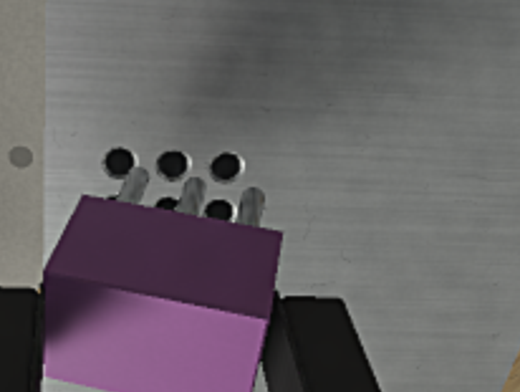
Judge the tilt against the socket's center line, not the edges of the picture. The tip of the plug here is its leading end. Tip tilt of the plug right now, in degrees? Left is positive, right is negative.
-16°
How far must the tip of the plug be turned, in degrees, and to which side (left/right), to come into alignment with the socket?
16 degrees, left
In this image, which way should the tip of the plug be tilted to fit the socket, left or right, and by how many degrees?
Left, 16 degrees
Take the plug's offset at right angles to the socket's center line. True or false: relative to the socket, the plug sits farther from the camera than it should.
False
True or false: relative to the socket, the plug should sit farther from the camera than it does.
True
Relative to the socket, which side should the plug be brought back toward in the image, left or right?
Left
